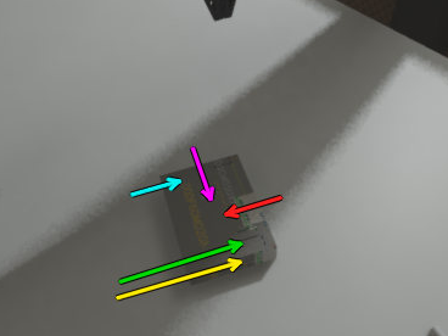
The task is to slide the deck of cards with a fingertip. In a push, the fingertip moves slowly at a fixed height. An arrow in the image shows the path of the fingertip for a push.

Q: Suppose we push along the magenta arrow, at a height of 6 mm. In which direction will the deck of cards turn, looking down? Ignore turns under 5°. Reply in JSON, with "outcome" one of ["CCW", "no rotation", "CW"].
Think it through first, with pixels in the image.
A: The push goes from (192, 148) to (210, 199).
In the image, it goes mostly down.
The center of mass is at (215, 215).
The push's line passes through the center of mass.
Pushing down, through the center of mass, slides it with almost no turn.
Answer: {"outcome": "no rotation"}
